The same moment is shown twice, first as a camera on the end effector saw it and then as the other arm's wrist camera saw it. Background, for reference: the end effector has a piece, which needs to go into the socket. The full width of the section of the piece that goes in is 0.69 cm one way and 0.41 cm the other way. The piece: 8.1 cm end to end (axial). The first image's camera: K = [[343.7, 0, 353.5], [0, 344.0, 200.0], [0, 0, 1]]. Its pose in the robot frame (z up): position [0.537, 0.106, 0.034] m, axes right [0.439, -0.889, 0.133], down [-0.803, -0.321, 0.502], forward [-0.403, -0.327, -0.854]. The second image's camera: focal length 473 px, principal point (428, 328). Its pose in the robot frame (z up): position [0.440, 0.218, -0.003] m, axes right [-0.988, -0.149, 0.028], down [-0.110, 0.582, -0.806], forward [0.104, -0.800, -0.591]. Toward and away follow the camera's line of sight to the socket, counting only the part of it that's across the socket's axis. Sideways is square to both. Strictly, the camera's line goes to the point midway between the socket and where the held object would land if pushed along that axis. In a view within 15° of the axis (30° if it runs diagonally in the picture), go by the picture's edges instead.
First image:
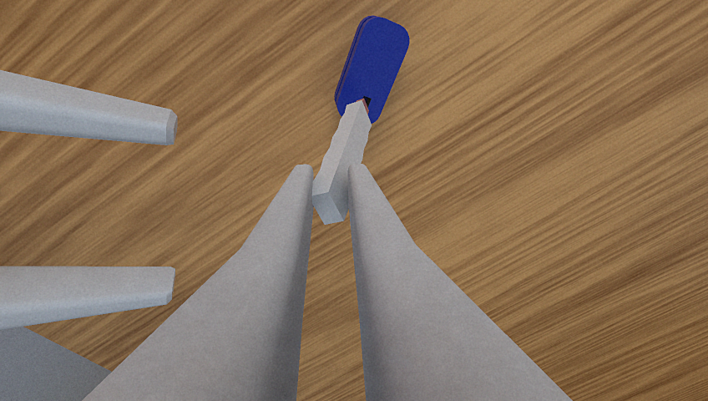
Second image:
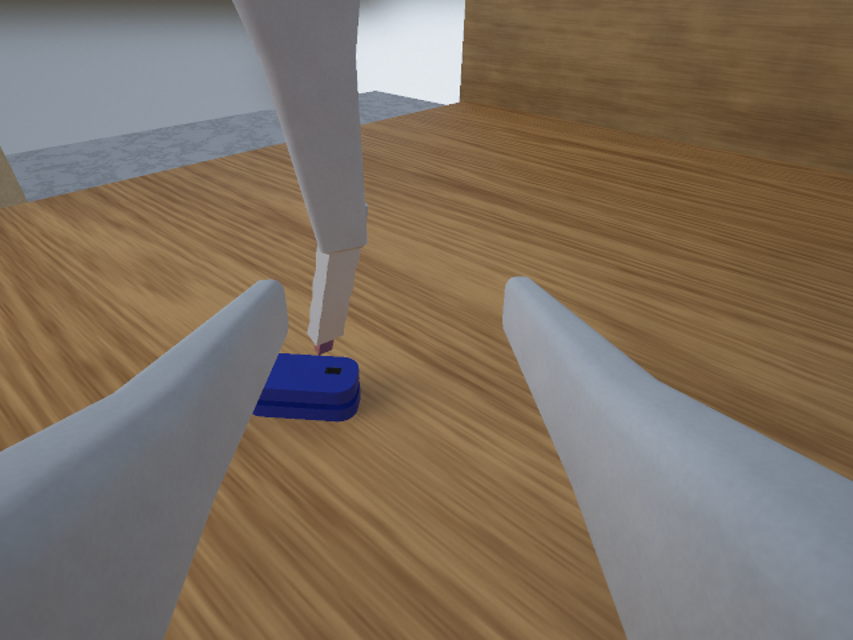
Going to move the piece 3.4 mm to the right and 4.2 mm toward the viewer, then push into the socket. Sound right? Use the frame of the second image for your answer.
No. That move goes the wrong way. Swing the piece's back end 10° to the left and 17° away from the viewer, pivoting on its tip. Turn it 43° clockwise, as seen from its back end. Move the piece 3.4 mm to the right and 4.2 mm away from the viewer. Then guide it straight in.

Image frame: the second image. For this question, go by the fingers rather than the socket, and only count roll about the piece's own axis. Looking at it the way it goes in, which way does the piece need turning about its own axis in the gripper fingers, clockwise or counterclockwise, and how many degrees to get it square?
23° clockwise
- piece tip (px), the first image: (362, 105)
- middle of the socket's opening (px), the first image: (365, 103)
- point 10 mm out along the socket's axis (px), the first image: (368, 108)
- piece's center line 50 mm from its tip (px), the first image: (344, 158)
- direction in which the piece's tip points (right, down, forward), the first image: [0.16, -0.62, 0.76]
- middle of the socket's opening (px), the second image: (333, 370)
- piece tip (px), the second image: (323, 349)
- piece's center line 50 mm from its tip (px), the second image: (335, 270)
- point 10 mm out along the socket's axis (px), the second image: (331, 354)
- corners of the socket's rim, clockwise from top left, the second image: (326, 367), (341, 368), (339, 374), (324, 373)
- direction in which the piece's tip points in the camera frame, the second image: [-0.26, 0.62, 0.74]
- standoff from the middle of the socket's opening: 16.9 mm
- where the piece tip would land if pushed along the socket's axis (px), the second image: (326, 377)
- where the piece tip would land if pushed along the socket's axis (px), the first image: (357, 97)
